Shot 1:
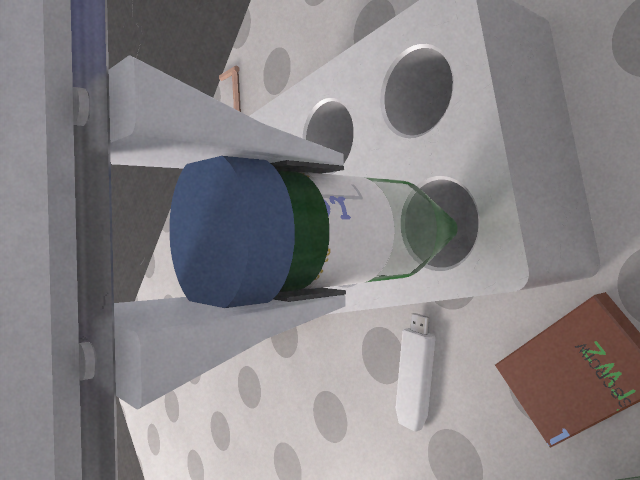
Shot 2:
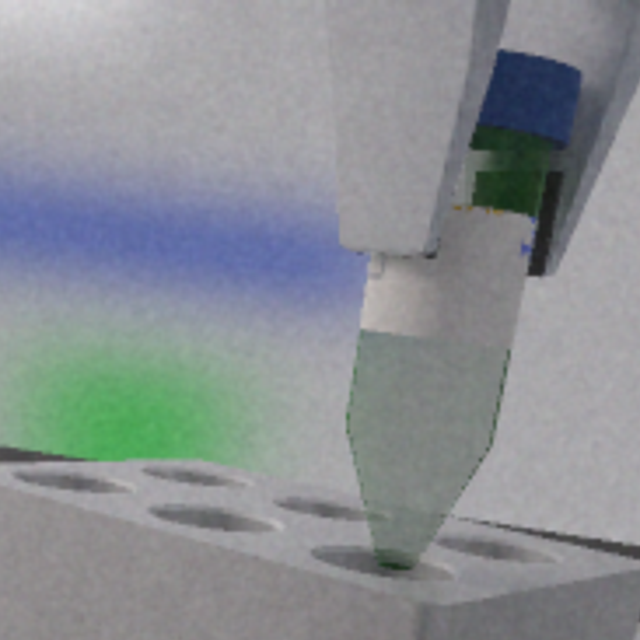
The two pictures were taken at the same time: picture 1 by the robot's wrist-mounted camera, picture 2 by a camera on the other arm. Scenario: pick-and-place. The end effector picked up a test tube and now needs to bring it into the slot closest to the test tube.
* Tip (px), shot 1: (448,228)
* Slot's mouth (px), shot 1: (437,223)
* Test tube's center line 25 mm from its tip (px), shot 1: (389,229)
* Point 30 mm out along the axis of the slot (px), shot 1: (364,224)
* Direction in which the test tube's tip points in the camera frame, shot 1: [0.75, -0.02, 0.66]
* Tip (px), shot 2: (395,566)
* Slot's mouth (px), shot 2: (385,562)
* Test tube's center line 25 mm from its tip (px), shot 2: (421,417)
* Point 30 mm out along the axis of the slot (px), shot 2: (416,385)
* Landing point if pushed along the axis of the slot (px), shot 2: (395,567)
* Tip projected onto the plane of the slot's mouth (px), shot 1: (448,228)
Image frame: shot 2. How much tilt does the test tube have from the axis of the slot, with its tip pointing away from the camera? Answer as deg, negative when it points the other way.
0.0
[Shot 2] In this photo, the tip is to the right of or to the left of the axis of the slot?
Right
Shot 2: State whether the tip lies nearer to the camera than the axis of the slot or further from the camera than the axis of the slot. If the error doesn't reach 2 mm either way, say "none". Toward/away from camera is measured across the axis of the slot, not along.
Nearer
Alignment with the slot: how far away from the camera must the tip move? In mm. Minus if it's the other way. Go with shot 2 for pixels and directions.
4
